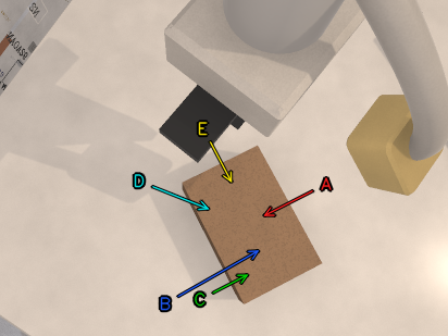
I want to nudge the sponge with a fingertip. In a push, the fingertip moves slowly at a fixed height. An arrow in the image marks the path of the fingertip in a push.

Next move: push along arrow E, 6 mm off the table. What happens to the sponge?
It slides along with almost no turn.
